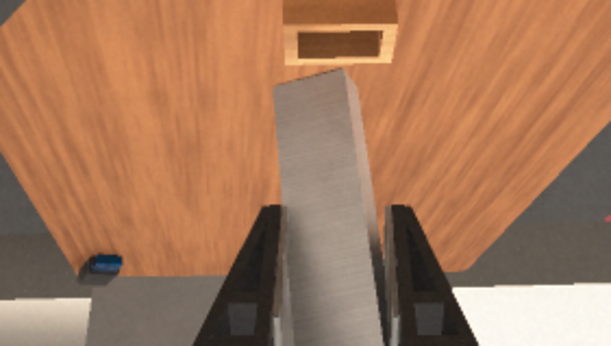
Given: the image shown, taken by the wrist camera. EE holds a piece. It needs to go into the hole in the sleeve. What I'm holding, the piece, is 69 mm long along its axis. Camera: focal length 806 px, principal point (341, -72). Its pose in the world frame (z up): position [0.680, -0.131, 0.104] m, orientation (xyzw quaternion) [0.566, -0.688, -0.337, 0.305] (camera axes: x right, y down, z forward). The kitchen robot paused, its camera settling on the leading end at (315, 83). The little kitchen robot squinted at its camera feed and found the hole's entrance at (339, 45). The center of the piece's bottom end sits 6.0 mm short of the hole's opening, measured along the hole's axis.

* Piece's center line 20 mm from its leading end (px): (327, 189)
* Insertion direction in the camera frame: [-0.04, -0.81, 0.59]
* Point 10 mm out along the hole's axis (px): (341, 94)
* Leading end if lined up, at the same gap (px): (340, 74)
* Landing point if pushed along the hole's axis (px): (314, 54)
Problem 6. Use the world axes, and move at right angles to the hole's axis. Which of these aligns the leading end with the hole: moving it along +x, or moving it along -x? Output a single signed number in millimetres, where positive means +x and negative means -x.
2.7
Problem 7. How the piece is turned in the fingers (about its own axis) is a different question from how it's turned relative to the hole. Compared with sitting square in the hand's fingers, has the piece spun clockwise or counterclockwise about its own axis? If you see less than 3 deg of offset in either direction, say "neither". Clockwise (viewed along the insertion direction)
Counterclockwise
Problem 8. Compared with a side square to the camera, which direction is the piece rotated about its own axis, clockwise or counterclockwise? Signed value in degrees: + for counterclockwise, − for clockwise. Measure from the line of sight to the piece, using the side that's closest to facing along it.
15
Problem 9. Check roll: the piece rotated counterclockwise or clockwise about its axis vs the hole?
Counterclockwise
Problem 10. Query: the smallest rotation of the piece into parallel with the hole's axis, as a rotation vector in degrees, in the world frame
[-5, 1, 0]
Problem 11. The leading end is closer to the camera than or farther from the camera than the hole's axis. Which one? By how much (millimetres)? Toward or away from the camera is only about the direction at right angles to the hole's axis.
3.6 mm farther
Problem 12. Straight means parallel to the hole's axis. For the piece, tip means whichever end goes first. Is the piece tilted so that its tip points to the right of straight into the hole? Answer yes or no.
no
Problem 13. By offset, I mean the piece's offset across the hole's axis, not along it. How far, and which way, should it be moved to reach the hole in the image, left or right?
4.8 mm right
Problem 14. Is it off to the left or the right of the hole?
left
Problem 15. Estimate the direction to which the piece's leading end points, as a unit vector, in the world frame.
[0.02, 0.09, -1.00]
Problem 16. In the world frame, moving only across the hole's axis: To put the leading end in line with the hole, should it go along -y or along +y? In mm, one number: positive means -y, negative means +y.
5.4
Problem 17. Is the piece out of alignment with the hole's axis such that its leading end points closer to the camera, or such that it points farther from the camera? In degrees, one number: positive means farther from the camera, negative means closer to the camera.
0
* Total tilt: 5 deg
